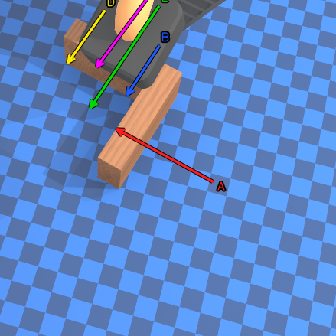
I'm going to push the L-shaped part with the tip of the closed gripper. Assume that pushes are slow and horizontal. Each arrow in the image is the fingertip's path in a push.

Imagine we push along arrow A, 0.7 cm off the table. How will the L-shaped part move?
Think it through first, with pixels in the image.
The push goes from (212, 181) to (117, 129).
In the image, it goes mostly left.
The center of mass is at (126, 96). Projected to the push's height, it's at (125, 103).
The push's line passes below the center of mass.
Pushing left, below the center of mass, turns it clockwise.
Answer: It slides, and turns clockwise by about 20° (seen from above).
